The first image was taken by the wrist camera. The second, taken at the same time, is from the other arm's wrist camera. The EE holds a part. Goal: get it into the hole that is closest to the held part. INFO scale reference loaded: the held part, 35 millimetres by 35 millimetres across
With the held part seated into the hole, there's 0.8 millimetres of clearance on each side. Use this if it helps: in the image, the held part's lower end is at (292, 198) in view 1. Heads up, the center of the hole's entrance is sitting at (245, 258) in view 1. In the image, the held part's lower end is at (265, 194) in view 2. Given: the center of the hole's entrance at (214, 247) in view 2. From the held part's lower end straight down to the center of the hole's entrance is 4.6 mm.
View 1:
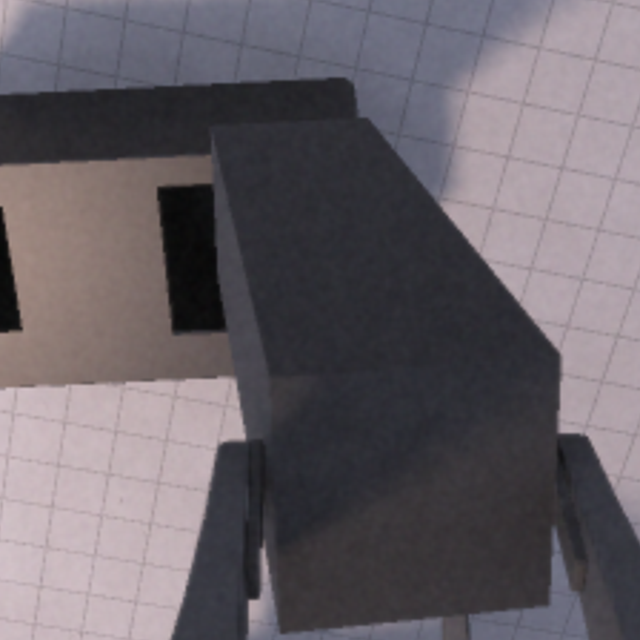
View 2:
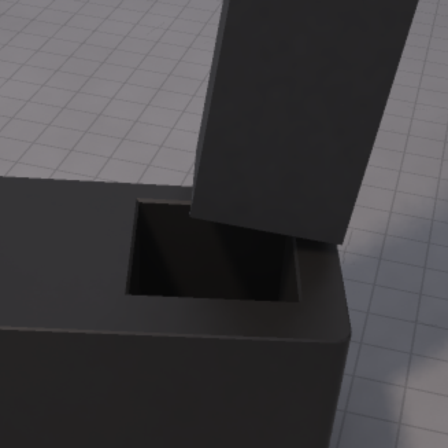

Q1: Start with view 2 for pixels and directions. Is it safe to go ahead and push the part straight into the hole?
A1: No. Swing the part's rear end 7° left and 4° toward the camera, pivoting on its tip. Shift the part 10.8 mm left and 16.9 mm toward the camera. Then slide it straight in.

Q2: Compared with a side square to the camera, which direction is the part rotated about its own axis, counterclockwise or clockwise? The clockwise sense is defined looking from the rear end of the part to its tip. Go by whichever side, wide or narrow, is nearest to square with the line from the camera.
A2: Counterclockwise
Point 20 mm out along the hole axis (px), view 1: (241, 295)
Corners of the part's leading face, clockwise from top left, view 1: (210, 125), (367, 117), (369, 266), (218, 276)
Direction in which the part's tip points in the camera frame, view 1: [-0.14, -0.32, 0.94]
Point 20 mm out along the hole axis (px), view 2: (219, 168)
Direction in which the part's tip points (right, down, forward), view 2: [-0.21, 0.75, 0.62]
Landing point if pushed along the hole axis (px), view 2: (263, 211)
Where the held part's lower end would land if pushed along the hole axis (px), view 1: (292, 191)

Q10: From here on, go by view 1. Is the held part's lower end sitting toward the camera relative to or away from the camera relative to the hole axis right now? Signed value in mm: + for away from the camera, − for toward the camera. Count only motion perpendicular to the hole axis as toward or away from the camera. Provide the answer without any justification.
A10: -17.6

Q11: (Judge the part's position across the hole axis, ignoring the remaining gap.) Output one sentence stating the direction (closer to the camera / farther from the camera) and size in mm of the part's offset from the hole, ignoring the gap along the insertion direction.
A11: The part is 17.6 mm closer to the camera.
